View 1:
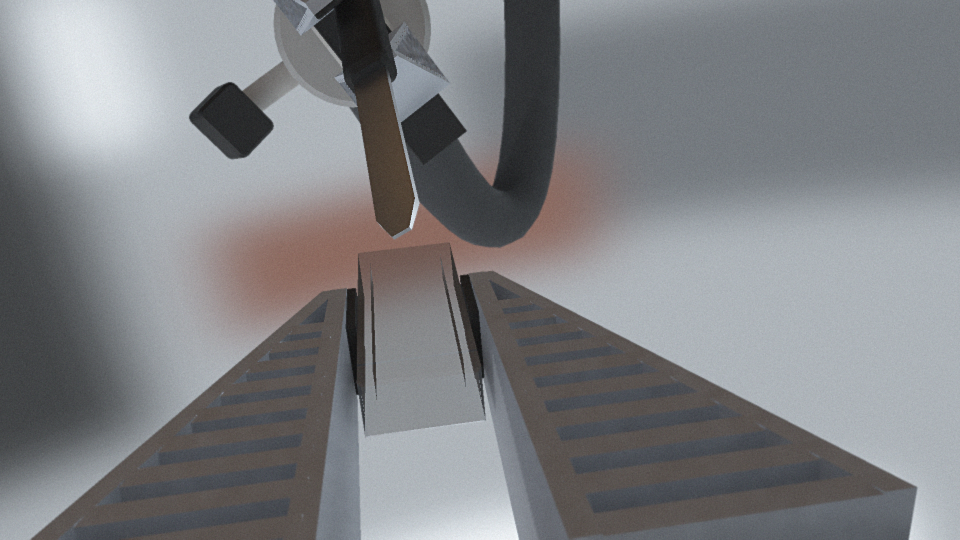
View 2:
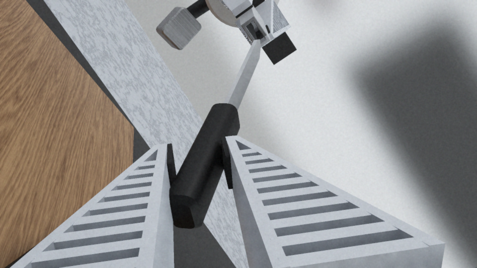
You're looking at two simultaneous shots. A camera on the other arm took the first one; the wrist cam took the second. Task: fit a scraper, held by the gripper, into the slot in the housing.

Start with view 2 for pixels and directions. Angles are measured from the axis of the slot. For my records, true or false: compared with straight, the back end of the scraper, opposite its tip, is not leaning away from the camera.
False

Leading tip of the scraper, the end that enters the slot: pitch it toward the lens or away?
Away

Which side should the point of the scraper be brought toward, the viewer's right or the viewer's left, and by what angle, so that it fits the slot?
The viewer's left, 17°

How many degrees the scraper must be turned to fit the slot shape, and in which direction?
28° counterclockwise

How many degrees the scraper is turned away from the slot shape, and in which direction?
28° clockwise

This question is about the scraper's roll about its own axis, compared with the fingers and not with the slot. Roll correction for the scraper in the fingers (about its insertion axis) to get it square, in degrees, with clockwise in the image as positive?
6°
